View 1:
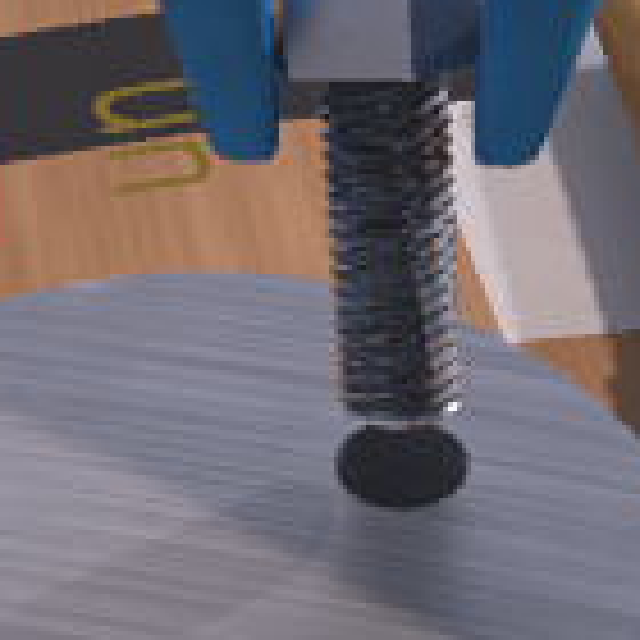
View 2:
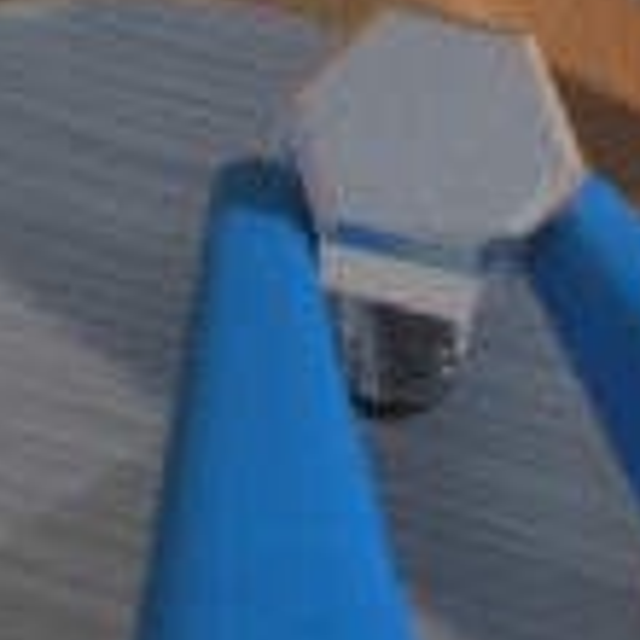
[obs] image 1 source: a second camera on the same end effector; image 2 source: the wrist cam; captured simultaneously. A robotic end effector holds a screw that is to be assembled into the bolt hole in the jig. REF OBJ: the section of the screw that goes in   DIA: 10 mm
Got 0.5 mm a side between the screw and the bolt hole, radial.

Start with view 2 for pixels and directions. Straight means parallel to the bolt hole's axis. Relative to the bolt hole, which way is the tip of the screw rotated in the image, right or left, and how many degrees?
Right, 2 degrees
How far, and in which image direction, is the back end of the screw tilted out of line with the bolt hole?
2° to the left
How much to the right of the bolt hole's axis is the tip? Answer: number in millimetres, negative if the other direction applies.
0.0
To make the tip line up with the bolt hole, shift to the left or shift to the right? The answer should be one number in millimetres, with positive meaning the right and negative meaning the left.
0.0
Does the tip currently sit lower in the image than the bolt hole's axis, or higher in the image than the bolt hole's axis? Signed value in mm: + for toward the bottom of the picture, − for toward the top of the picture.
-0.3
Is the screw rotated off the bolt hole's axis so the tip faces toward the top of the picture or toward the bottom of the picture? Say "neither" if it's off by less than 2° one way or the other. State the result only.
Down
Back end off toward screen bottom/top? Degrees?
Toward screen top, 16°
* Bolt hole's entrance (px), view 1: (401, 463)
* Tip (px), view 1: (401, 403)
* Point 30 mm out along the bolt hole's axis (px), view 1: (399, 164)
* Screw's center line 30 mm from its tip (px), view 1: (380, 46)
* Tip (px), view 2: (395, 338)
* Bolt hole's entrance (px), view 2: (386, 346)
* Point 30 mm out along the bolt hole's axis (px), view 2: (436, 329)
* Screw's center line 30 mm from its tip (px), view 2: (421, 182)
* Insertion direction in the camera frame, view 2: [0.05, 0.25, 0.97]
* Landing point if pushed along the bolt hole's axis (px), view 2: (386, 341)
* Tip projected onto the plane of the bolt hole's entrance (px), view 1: (402, 460)
